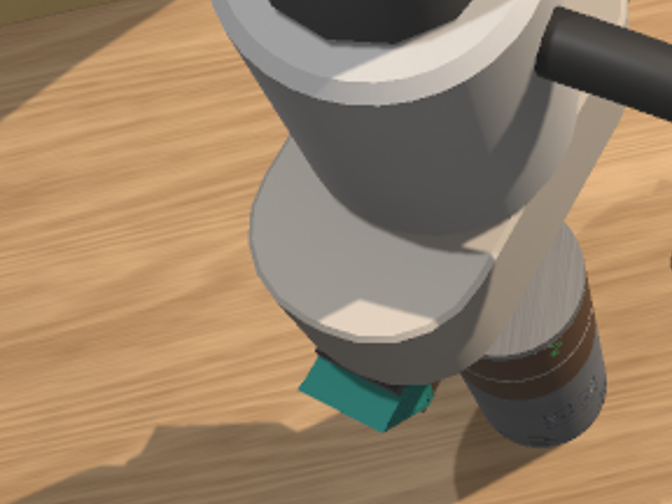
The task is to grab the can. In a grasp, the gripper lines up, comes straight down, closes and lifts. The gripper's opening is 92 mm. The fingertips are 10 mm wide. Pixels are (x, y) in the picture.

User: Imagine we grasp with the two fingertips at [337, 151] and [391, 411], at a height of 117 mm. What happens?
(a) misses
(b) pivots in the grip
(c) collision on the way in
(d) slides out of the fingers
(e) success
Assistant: a
